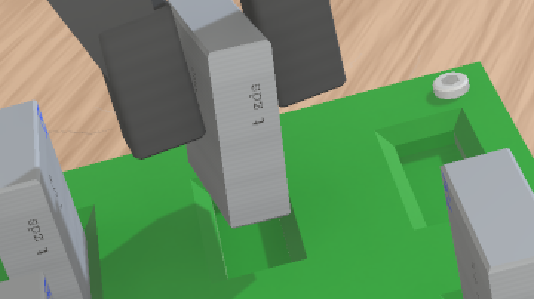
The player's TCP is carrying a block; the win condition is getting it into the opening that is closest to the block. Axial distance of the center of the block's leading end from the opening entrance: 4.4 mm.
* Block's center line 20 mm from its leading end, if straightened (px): x=200, y=55
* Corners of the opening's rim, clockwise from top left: x=206, y=182, x=265, y=167, x=289, y=253, x=224, y=270

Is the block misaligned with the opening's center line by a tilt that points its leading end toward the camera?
Yes

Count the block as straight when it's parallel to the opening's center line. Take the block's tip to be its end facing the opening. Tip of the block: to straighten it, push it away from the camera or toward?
Away

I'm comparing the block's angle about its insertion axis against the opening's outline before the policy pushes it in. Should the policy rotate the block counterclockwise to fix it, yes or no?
No.

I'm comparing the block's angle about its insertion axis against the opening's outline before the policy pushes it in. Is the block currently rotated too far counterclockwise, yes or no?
Yes.
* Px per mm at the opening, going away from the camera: 4.3
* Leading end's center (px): x=238, y=189
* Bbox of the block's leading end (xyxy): [192, 153, 286, 228]
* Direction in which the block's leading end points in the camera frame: [0.11, 0.85, 0.52]
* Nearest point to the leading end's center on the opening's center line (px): x=238, y=189
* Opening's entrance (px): x=246, y=216

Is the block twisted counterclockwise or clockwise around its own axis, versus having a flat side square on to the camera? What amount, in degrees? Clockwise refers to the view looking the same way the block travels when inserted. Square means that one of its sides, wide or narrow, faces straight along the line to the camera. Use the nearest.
Counterclockwise, 13°

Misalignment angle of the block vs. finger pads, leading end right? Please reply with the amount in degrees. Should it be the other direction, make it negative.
-8

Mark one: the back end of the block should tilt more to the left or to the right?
left

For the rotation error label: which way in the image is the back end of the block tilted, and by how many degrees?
Right, 7°
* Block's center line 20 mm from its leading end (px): x=218, y=44

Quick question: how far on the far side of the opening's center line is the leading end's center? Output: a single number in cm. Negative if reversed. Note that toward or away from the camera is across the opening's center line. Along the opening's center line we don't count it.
0.0
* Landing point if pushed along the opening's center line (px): x=245, y=216
